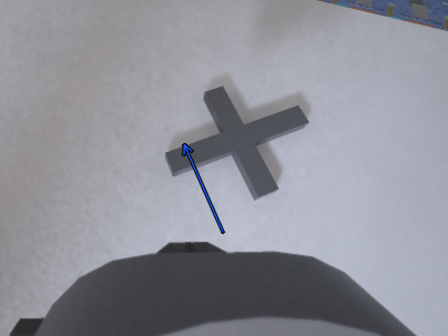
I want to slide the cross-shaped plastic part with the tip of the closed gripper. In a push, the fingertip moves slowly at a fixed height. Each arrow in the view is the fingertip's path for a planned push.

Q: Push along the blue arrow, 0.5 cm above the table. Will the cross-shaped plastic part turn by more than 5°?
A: Yes.
